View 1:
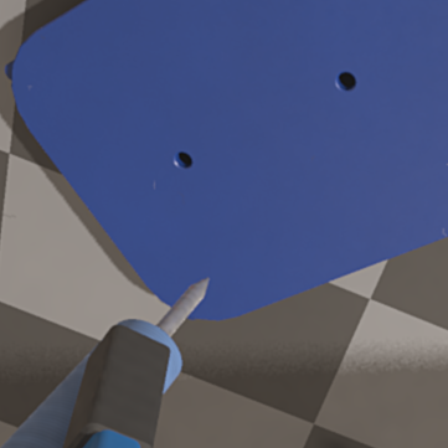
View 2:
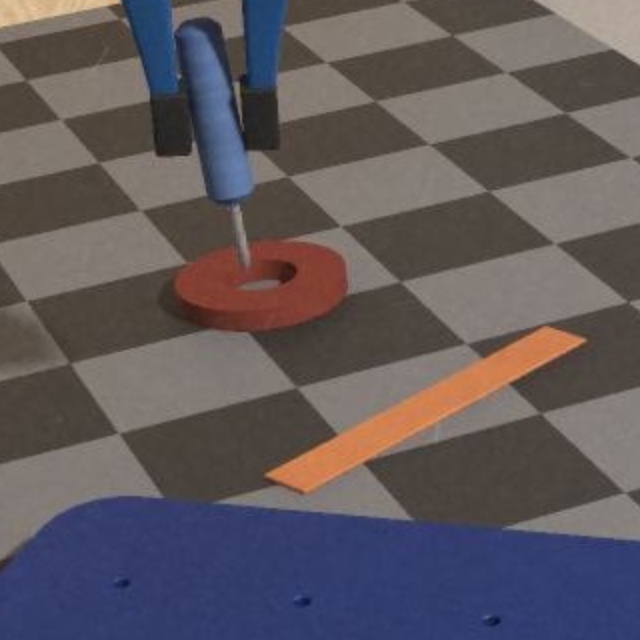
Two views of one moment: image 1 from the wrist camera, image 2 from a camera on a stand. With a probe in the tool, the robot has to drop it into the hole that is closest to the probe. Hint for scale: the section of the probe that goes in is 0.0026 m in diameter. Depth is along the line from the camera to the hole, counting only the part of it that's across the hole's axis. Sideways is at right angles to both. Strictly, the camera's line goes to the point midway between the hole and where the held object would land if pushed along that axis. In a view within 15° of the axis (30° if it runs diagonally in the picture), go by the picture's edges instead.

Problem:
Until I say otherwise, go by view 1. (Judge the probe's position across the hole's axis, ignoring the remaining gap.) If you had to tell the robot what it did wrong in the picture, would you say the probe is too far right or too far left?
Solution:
I'd say it's too far left.
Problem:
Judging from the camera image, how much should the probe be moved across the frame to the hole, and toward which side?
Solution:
3.8 mm toward the right
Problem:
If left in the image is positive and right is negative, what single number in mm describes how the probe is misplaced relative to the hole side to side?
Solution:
+3.8 mm
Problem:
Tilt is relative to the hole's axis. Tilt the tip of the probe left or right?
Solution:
Left
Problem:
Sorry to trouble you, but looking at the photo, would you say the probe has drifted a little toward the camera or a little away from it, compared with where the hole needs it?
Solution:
away
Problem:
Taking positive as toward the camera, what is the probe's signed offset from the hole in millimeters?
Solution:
-2.4 mm
